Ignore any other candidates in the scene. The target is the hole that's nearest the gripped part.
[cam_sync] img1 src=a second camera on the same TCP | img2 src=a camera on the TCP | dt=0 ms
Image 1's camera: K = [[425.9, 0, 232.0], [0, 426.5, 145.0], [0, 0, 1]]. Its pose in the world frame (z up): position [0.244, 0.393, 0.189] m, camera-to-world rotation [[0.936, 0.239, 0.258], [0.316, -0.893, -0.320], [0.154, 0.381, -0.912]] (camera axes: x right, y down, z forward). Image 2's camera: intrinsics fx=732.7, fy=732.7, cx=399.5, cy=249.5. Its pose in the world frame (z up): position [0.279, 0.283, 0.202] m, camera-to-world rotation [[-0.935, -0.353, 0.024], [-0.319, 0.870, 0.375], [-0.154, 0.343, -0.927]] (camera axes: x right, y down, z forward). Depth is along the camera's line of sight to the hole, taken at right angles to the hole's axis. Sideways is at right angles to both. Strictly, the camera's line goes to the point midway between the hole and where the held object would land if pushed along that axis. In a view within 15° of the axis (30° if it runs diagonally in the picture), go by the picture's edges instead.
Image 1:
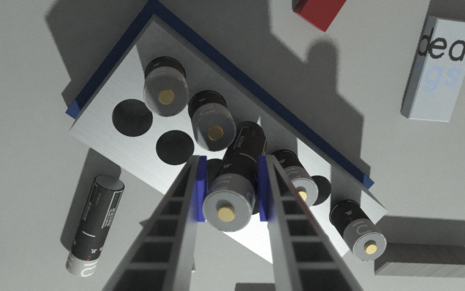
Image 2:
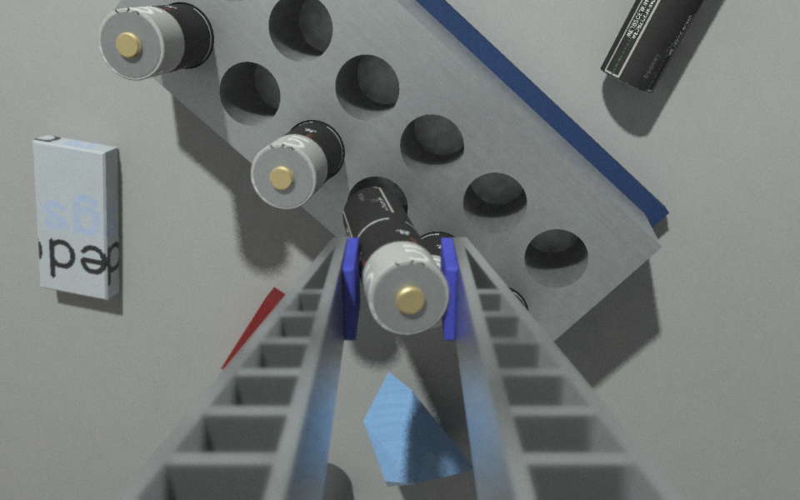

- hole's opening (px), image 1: x=246, y=138
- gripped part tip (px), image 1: x=249, y=143
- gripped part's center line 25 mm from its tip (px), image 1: x=239, y=172
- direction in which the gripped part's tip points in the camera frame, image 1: [0.16, -0.39, 0.91]
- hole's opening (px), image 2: x=377, y=206
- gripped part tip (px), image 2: x=372, y=215
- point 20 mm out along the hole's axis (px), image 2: x=360, y=232
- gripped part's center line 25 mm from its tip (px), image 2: x=388, y=250
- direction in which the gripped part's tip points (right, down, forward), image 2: [-0.16, -0.33, 0.93]
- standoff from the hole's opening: 6 mm
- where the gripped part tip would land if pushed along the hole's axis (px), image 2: x=377, y=208
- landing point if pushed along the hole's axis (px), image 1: x=246, y=137

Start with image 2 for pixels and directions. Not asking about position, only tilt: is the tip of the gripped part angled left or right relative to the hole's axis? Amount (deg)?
left, 18°

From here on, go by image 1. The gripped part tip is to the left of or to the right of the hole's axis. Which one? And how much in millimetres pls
0 mm
